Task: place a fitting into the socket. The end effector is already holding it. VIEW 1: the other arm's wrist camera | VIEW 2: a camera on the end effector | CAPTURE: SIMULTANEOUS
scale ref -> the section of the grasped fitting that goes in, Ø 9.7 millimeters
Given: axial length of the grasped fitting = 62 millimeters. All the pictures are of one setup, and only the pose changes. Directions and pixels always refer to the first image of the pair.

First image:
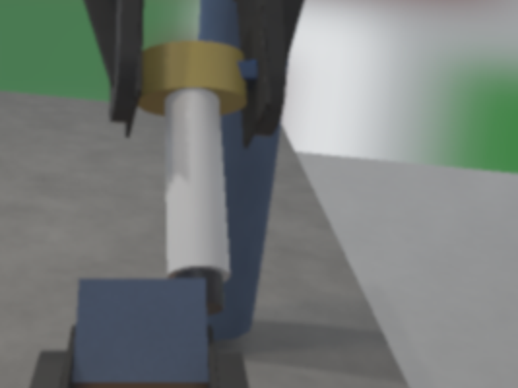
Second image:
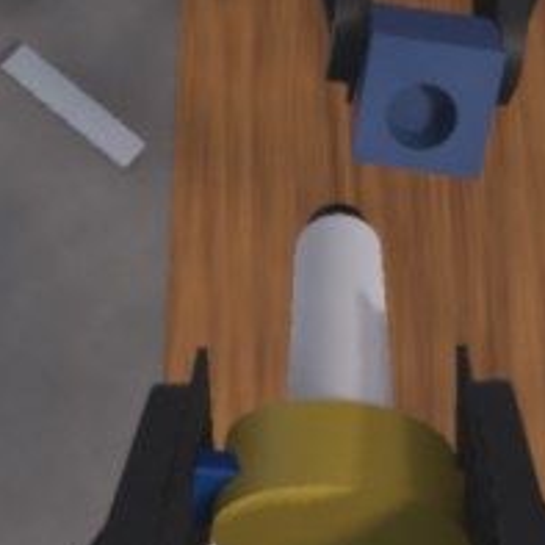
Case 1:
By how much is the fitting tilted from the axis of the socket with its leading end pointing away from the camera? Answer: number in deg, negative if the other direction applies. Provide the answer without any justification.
0.1

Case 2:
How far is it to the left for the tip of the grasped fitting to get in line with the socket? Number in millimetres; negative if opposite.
9.8

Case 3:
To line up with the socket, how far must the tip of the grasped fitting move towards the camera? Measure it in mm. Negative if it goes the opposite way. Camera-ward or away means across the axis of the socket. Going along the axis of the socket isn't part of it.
18.7

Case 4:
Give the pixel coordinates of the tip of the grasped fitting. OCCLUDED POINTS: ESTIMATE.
(200, 309)

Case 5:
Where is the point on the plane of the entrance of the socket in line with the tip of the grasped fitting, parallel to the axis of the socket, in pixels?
(200, 332)

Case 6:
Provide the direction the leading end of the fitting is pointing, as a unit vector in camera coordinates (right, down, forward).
[0.01, 0.84, -0.54]

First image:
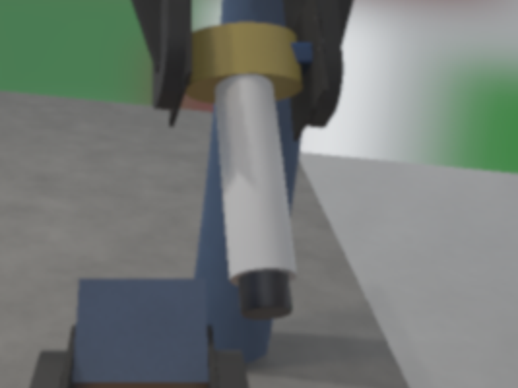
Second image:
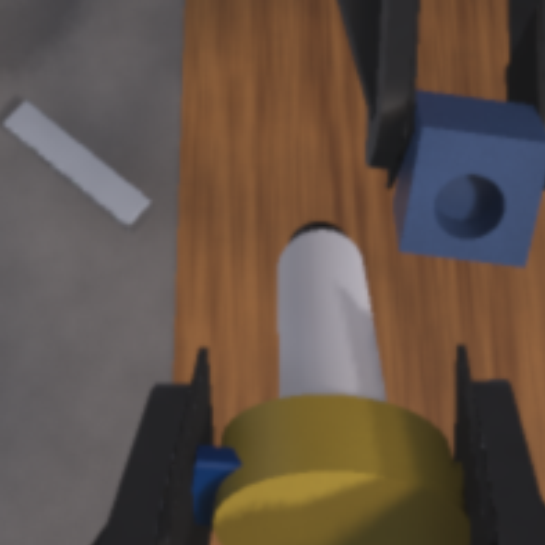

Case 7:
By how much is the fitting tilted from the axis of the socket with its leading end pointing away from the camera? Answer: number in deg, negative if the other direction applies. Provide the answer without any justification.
2.8

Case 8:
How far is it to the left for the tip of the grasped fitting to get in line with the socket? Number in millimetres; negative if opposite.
21.4

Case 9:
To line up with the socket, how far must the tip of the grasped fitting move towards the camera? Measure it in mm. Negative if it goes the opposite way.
11.0

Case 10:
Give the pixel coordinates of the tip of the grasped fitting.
(266, 313)

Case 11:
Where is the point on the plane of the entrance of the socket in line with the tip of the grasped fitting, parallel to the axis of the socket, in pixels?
(267, 319)

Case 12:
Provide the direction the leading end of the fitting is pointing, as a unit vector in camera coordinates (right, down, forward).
[0.03, 0.87, -0.50]

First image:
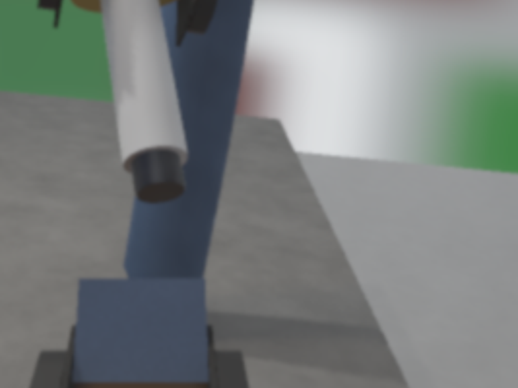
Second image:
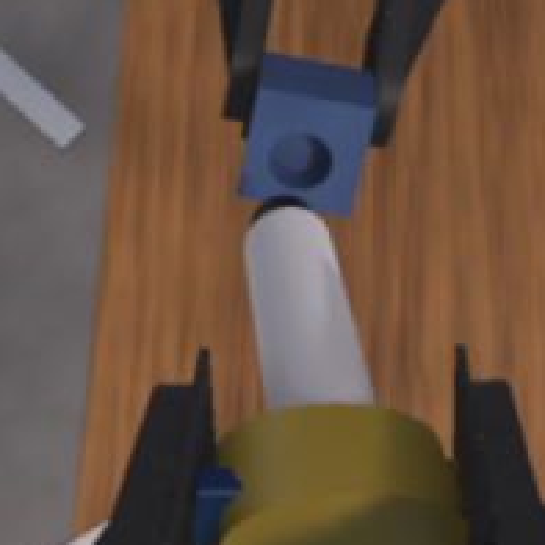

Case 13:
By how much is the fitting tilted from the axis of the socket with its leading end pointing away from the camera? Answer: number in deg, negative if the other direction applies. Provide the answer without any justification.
1.4

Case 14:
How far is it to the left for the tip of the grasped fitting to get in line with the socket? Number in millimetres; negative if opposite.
2.3

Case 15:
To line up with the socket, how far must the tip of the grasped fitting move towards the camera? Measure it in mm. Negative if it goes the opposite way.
-0.5

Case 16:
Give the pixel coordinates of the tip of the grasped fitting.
(160, 192)

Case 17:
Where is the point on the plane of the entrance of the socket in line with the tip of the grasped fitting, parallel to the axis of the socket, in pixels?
(160, 301)

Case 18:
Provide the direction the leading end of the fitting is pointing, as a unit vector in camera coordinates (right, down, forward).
[0.15, 0.85, -0.51]

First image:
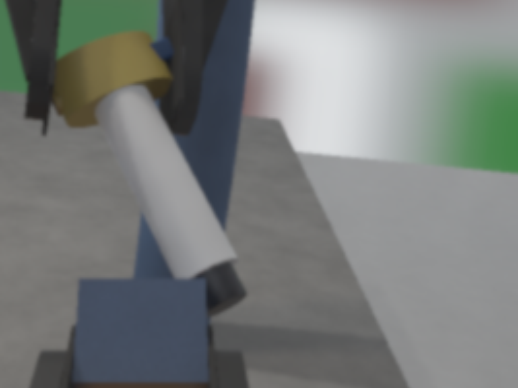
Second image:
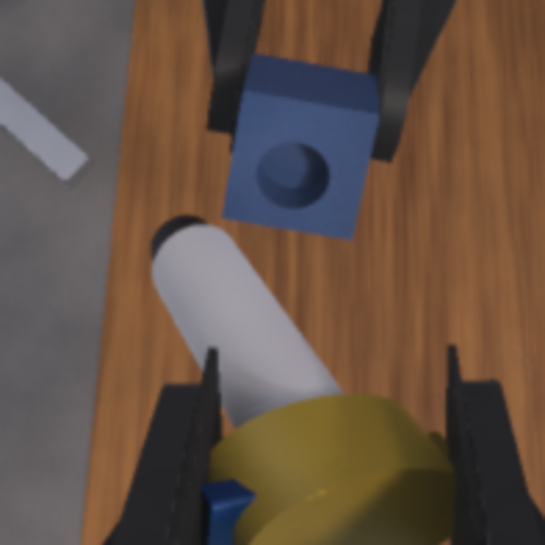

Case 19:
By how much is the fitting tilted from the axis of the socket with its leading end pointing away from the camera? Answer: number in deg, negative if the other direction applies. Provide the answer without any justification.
5.7

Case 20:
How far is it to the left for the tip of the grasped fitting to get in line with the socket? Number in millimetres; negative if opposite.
14.2

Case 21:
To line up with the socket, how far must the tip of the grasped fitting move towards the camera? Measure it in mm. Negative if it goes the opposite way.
12.9

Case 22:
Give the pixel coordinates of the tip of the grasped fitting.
(225, 306)

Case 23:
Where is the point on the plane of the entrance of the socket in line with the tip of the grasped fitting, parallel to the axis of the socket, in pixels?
(226, 323)

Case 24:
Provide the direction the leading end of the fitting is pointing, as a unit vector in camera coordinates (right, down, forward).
[0.43, 0.80, -0.42]
